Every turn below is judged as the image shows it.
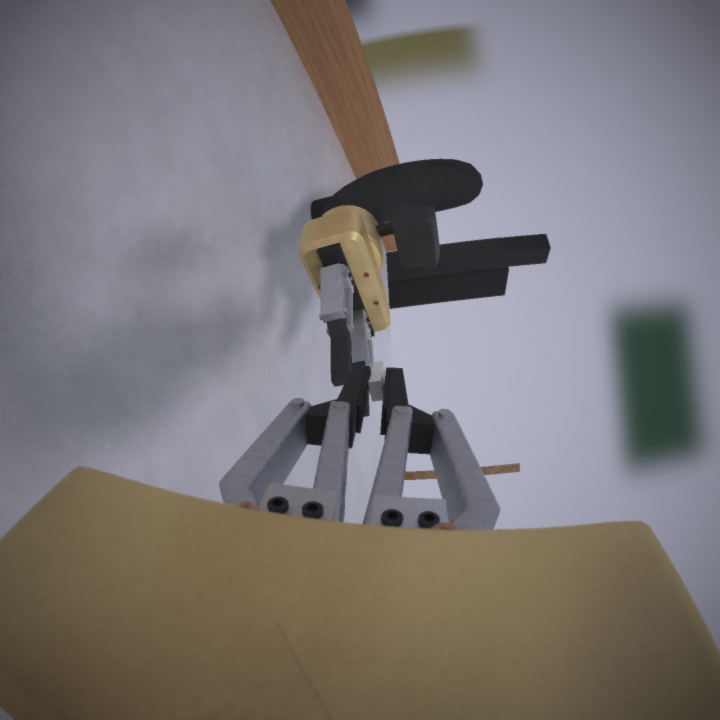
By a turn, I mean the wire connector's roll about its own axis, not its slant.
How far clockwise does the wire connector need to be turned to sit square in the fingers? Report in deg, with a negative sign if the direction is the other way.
+12.8
